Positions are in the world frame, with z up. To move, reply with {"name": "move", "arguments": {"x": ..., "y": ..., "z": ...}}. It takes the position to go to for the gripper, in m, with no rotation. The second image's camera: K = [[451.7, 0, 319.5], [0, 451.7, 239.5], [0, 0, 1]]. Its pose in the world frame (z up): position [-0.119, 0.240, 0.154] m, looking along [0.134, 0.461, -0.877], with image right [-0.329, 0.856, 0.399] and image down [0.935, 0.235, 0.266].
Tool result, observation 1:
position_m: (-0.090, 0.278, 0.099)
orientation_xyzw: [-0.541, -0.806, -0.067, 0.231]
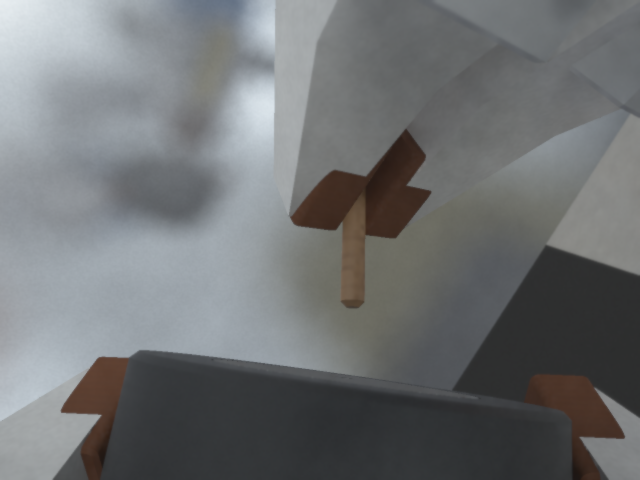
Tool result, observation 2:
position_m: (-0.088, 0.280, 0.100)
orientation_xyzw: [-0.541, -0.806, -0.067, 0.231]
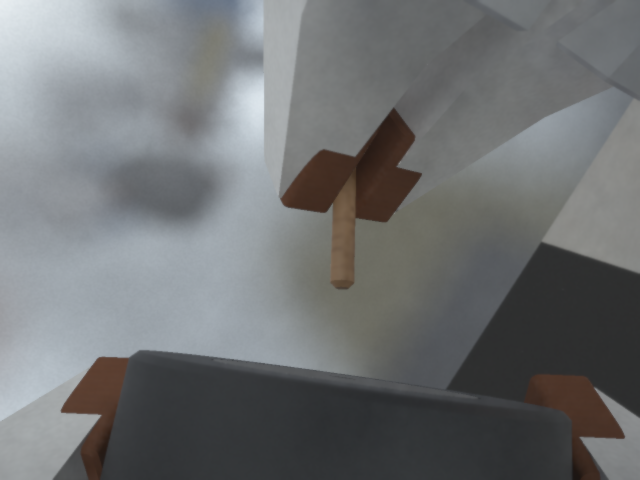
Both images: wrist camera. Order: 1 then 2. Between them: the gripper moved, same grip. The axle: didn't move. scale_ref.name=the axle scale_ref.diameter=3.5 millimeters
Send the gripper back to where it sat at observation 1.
{"name": "move", "arguments": {"x": -0.090, "y": 0.278, "z": 0.099}}
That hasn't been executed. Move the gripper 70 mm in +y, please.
{"name": "move", "arguments": {"x": -0.088, "y": 0.350, "z": 0.100}}
